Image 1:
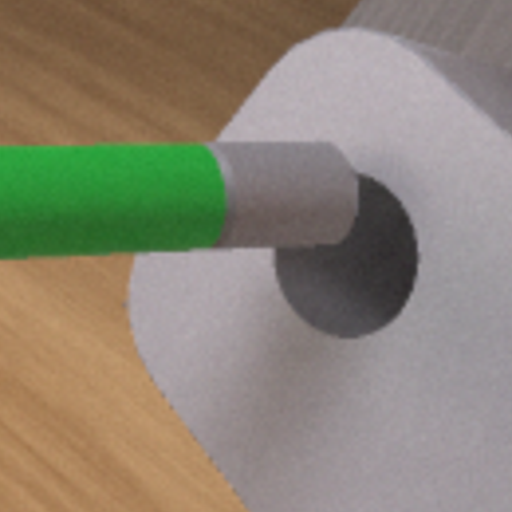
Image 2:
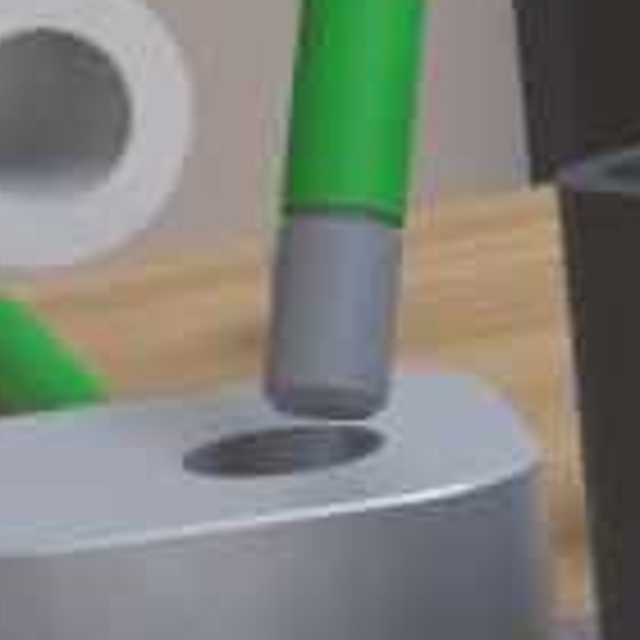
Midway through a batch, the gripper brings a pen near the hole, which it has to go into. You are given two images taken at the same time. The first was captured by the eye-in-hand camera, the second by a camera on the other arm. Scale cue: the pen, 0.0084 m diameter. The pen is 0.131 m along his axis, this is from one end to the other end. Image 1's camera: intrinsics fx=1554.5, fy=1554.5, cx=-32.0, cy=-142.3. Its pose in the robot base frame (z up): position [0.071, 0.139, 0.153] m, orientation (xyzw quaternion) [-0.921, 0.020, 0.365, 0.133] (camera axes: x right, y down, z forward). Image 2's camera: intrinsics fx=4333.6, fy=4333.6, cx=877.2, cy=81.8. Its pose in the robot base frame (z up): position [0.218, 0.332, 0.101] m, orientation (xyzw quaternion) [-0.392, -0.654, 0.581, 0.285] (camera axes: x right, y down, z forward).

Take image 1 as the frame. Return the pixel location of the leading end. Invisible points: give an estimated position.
(335, 191)

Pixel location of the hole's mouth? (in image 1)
(343, 253)

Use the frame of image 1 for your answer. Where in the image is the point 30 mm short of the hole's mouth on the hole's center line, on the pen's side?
(127, 231)

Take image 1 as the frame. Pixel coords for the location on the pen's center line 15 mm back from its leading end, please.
(177, 197)

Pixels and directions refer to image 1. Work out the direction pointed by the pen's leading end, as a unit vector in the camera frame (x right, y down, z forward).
[0.92, 0.05, 0.38]

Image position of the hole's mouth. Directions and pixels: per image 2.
(283, 450)

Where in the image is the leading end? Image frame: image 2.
(323, 412)

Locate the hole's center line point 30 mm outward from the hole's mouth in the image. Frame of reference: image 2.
(236, 9)

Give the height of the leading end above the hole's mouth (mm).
3.2

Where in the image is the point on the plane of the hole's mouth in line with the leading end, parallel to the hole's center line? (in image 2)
(328, 459)

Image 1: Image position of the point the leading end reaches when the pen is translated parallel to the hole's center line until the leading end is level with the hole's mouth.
(355, 194)

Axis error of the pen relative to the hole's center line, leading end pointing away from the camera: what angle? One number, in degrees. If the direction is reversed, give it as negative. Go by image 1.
-24

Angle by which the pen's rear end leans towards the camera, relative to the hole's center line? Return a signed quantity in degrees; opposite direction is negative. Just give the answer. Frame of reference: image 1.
-24

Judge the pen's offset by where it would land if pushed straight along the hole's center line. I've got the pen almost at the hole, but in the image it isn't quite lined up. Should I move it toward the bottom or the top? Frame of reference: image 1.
bottom

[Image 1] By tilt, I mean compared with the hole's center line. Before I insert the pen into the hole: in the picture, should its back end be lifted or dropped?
Lifted

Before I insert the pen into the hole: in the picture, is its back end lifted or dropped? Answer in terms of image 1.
Dropped

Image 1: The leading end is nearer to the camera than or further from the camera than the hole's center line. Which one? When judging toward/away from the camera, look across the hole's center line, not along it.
nearer

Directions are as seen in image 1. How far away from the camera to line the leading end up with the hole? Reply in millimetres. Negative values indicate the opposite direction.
+0.7

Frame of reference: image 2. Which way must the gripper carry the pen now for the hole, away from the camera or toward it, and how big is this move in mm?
Away from the camera, 4.0 mm.

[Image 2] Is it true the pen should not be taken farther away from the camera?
No
